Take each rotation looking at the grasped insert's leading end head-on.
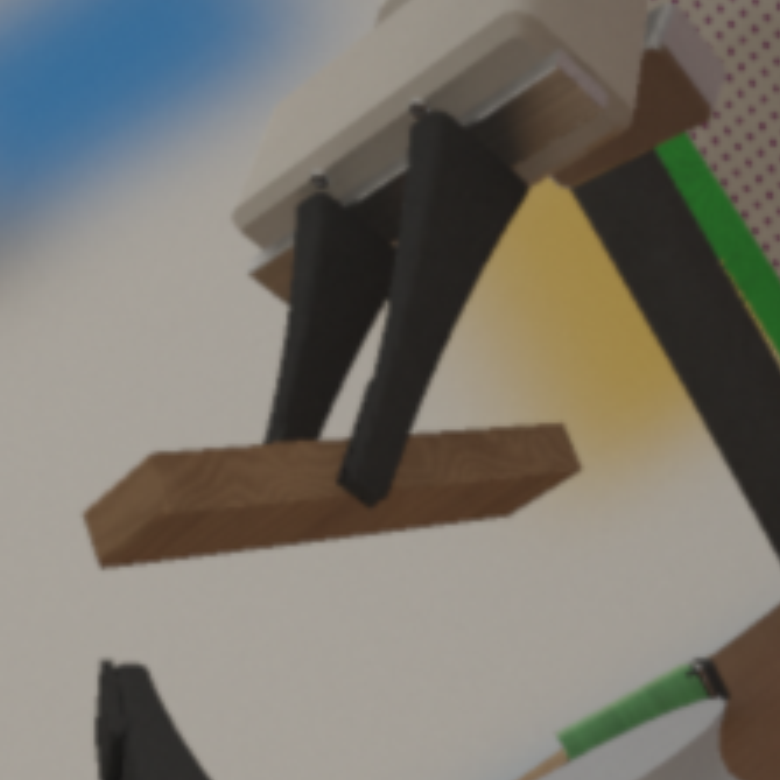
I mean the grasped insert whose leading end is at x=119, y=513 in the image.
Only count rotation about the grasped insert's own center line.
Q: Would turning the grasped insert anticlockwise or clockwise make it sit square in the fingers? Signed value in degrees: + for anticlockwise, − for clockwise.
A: -8.2
